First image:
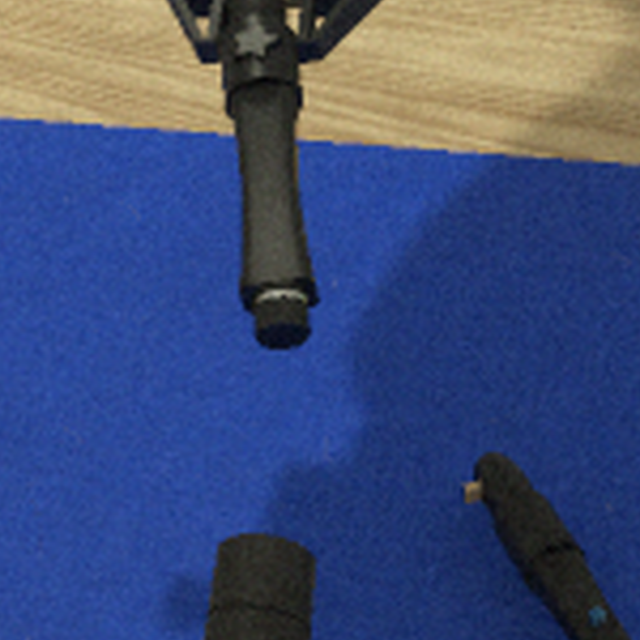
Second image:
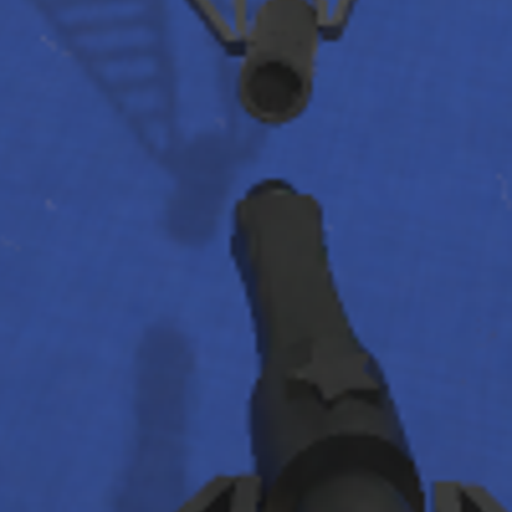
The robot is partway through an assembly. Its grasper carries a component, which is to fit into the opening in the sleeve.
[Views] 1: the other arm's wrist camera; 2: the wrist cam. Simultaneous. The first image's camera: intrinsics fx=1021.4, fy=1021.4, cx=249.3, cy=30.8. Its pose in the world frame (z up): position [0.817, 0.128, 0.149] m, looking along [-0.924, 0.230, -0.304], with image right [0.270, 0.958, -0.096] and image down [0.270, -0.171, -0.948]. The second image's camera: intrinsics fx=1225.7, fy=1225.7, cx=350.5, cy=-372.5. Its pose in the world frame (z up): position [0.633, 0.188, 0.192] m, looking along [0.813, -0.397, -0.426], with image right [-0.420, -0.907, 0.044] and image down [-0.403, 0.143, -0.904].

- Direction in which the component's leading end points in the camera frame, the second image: [-0.17, 0.03, 0.99]
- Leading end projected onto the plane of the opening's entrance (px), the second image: (286, 113)
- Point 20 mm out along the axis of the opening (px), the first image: (289, 360)

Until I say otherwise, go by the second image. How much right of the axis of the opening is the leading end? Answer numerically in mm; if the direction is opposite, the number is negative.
2.1

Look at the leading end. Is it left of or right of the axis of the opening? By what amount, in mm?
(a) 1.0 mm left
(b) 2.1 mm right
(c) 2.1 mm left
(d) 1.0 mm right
b
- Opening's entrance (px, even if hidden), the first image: (267, 552)
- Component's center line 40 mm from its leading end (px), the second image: (327, 443)
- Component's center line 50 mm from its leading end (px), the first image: (257, 32)

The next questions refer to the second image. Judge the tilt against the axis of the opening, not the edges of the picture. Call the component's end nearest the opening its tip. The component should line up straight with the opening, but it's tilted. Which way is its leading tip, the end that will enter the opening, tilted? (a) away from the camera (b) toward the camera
a
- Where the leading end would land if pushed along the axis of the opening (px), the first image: (254, 563)

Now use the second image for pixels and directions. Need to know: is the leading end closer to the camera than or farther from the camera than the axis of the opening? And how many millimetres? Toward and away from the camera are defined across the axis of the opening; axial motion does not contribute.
Farther, 2.9 mm
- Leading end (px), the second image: (271, 208)
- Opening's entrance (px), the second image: (274, 88)
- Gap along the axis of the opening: 24.8 mm
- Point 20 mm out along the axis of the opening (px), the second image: (260, 158)
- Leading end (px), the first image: (282, 336)

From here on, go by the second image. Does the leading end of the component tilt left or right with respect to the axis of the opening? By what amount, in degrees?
Left, 10°
